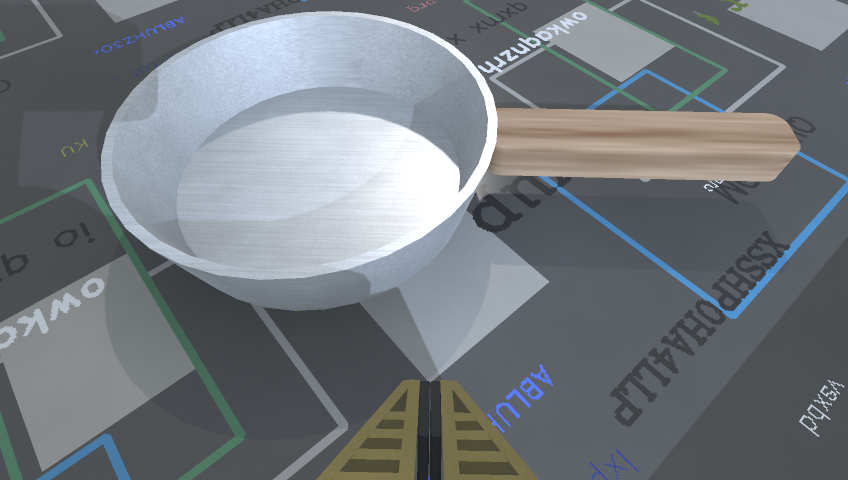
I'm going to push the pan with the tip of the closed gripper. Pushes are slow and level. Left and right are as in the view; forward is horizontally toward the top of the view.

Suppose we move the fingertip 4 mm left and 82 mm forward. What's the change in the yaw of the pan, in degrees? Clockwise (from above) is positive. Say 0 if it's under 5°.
-15
